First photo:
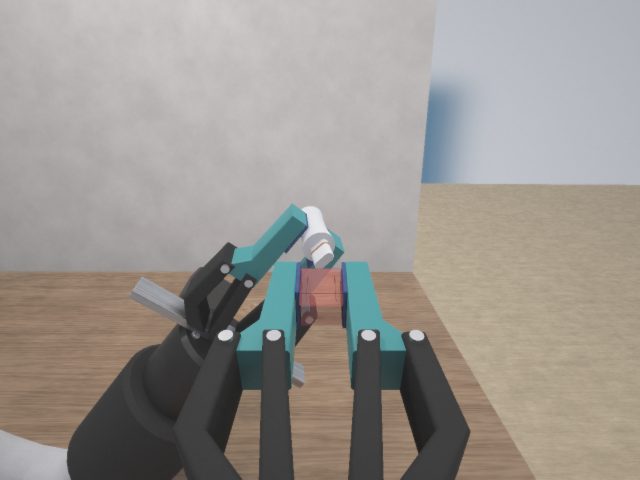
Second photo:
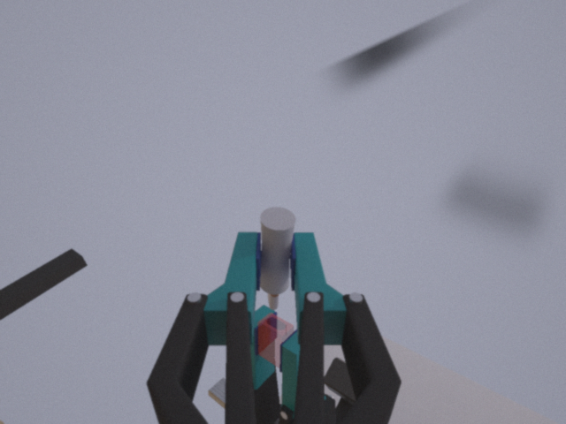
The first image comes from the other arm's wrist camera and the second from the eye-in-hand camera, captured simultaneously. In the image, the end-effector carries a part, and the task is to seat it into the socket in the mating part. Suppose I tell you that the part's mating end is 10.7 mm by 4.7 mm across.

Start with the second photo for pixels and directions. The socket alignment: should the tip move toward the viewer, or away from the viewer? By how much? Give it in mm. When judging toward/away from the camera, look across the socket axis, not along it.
0 mm
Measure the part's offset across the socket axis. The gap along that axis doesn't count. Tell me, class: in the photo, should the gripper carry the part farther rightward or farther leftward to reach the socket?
It should carry it farther rightward.
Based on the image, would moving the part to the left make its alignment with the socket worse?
Yes
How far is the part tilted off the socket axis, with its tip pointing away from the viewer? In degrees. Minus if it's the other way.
12
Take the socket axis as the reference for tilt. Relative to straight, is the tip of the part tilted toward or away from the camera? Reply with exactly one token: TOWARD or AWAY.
AWAY
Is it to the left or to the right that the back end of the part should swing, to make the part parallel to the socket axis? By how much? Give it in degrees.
Left, 2°
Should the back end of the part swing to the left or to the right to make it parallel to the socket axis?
Left
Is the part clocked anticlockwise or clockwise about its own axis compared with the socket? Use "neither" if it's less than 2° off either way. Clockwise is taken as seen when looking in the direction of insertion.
Clockwise
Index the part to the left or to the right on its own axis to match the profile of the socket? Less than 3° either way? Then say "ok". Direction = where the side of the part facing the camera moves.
Right
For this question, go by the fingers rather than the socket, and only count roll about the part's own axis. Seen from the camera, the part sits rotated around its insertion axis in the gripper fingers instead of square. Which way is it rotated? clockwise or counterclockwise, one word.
counterclockwise
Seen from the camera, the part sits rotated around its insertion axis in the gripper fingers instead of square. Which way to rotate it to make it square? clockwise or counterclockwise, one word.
clockwise
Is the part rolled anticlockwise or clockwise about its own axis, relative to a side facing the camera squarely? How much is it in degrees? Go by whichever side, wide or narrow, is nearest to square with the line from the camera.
Anticlockwise, 12°
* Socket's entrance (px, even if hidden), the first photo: x=321, y=277
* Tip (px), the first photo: x=324, y=261
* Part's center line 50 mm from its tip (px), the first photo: x=310, y=222
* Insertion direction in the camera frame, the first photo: [0.00, 0.51, -0.86]
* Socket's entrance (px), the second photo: x=275, y=323
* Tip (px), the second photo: x=272, y=302
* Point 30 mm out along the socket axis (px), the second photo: x=276, y=277
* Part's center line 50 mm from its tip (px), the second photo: x=277, y=227
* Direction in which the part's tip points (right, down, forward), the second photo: [-0.06, 0.82, 0.57]
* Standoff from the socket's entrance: 14 mm
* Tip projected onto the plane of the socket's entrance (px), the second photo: x=272, y=323
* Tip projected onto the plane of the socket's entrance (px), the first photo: x=324, y=279
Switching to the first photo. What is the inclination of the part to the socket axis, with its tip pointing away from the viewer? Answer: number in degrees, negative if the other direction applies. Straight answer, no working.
-8
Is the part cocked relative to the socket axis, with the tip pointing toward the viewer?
Yes
